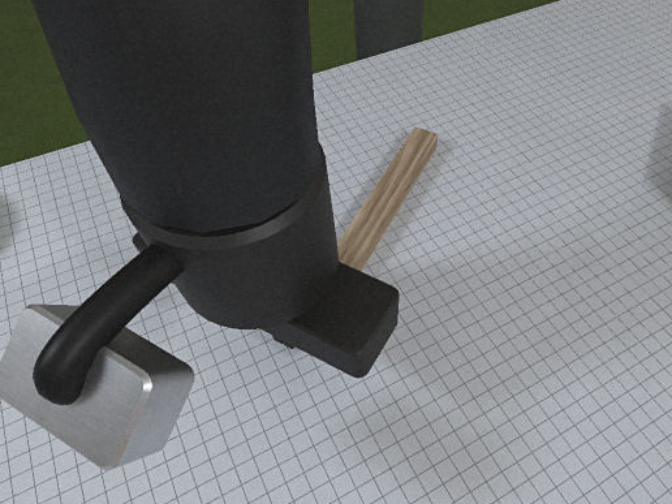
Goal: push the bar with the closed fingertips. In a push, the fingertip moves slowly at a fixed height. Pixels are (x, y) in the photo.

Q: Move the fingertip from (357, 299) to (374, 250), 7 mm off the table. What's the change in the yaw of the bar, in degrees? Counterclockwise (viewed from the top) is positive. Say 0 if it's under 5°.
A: 0
